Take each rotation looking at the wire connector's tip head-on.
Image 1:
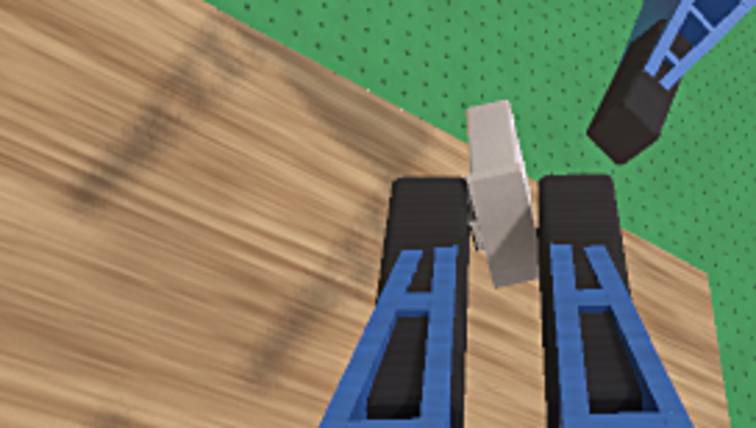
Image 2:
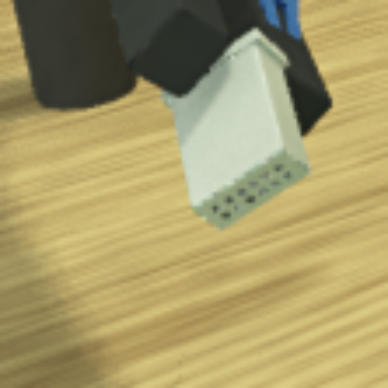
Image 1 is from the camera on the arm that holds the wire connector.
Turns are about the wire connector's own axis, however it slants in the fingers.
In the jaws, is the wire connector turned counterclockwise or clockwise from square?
clockwise
